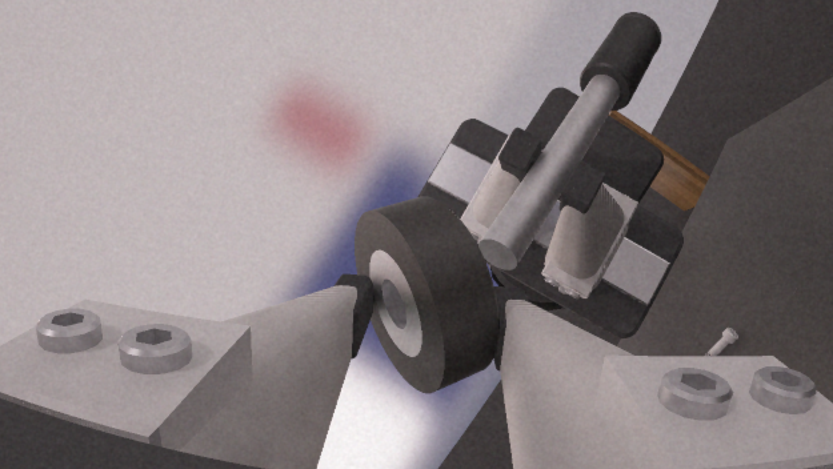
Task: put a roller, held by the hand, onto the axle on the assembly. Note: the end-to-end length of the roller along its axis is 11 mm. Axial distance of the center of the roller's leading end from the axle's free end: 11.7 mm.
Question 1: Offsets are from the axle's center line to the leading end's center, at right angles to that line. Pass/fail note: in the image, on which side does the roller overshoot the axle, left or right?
Left
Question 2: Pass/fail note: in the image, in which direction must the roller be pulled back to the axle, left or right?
Right
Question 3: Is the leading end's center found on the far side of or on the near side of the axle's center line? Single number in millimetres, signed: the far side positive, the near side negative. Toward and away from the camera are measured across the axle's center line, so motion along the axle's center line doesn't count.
-0.1
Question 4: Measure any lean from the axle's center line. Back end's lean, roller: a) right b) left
b
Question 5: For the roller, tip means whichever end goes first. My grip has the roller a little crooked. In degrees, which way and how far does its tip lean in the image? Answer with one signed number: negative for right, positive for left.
-31°
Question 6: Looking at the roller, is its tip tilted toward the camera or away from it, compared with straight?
away
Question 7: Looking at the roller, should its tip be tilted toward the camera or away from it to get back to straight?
toward
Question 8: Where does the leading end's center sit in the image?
[447, 285]
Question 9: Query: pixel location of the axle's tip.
[497, 254]
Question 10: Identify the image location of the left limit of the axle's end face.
[479, 242]
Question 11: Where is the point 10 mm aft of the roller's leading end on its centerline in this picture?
[399, 302]
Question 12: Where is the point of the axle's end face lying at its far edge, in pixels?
[490, 263]
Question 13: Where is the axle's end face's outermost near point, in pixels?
[504, 245]
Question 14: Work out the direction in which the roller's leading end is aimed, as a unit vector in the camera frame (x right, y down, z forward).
[0.86, -0.26, 0.44]
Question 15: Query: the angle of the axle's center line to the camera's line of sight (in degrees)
59°
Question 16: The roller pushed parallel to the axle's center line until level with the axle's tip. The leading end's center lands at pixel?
[478, 241]
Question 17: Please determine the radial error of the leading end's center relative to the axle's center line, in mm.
4.6 mm
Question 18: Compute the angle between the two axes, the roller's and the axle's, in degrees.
31°
